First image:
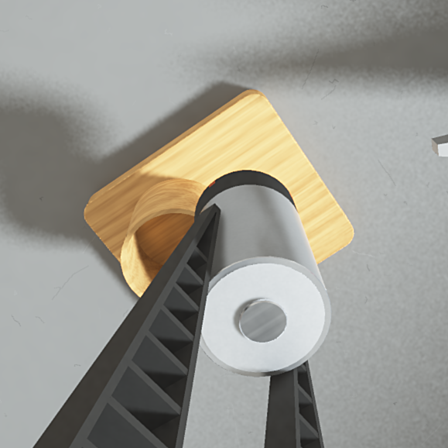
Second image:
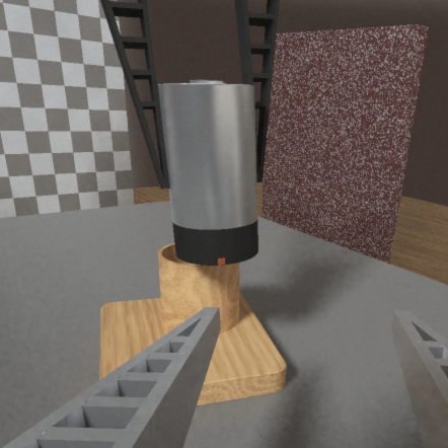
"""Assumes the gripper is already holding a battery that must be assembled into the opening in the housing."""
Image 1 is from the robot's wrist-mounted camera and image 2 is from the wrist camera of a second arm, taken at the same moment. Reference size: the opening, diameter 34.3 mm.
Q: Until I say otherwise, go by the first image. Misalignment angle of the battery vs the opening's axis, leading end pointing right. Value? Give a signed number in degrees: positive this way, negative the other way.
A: -1
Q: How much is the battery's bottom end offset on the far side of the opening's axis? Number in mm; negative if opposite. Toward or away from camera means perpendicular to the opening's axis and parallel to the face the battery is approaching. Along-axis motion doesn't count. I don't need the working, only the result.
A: -18.7
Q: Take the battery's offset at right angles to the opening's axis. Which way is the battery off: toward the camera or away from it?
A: Toward the camera, 18.7 mm.
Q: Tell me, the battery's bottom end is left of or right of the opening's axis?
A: right
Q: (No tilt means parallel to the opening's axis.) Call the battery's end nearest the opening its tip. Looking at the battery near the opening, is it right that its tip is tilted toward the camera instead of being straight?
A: Yes
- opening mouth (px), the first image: (176, 260)
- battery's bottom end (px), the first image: (245, 217)
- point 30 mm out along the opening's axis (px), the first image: (171, 300)
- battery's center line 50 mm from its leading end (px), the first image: (259, 296)
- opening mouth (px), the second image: (199, 252)
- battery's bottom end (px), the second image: (217, 252)
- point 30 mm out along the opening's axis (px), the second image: (198, 187)
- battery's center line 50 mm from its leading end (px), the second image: (209, 118)
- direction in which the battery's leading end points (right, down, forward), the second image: [-0.01, 0.91, 0.42]
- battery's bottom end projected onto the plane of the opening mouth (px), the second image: (217, 274)
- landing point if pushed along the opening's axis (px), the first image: (244, 207)
